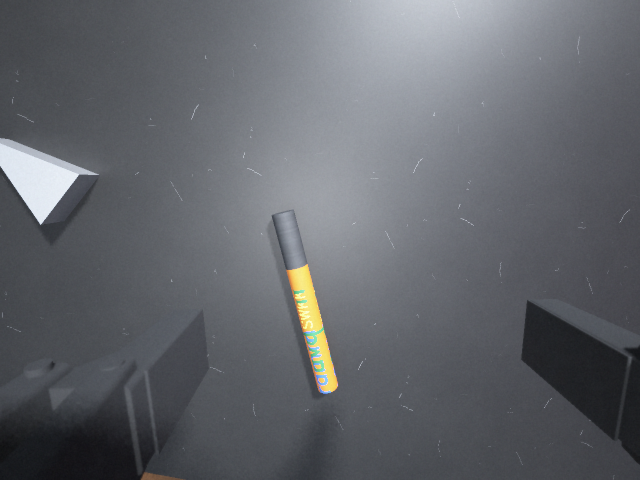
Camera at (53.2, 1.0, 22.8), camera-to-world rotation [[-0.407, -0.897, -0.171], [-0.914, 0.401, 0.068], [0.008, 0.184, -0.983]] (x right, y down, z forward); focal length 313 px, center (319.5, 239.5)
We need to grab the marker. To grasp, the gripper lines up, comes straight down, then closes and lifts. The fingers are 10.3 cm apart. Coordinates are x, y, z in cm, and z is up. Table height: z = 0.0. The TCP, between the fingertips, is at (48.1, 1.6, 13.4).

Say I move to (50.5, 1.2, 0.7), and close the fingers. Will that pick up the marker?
Yes

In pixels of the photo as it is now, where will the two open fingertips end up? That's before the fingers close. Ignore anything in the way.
(257, 220) and (403, 215)

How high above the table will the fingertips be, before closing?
0.7 cm

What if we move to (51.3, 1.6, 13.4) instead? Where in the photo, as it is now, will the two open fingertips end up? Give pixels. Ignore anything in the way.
(156, 249) and (492, 240)

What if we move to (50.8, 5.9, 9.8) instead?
(115, 282) and (356, 275)

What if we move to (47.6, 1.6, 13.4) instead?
(212, 351) and (527, 342)

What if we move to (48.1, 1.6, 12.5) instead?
(214, 327) and (508, 319)
